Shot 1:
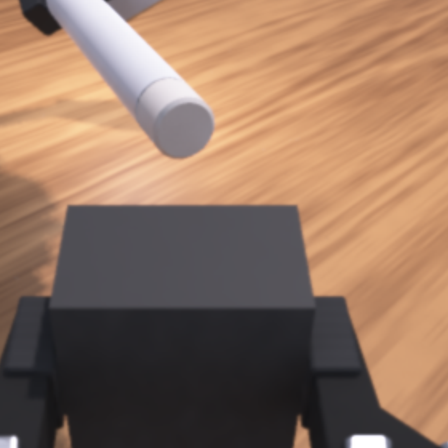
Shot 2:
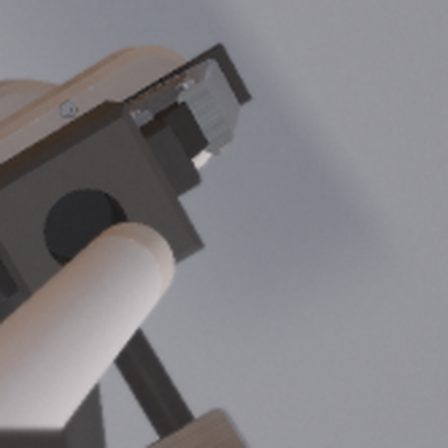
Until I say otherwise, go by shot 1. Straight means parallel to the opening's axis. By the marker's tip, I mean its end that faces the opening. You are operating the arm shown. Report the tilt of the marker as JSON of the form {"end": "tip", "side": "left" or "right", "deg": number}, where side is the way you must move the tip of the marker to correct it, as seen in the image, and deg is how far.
{"end": "tip", "side": "left", "deg": 20.6}

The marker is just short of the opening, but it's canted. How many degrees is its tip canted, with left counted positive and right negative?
-20.6°

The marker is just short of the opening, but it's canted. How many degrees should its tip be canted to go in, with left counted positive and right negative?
+20.6°

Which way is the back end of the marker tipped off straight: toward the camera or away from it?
The back end is tipped away from the camera.

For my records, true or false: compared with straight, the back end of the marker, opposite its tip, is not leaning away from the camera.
False

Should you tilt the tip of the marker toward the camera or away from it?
away

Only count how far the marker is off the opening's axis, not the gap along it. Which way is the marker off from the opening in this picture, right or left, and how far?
Right, 2 mm

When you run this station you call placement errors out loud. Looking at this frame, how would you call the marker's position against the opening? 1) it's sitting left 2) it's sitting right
2

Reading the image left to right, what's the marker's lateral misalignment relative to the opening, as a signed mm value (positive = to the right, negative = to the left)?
+2 mm

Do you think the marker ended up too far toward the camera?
Yes

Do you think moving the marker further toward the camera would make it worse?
Yes

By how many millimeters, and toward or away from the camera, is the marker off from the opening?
1 mm toward the camera.
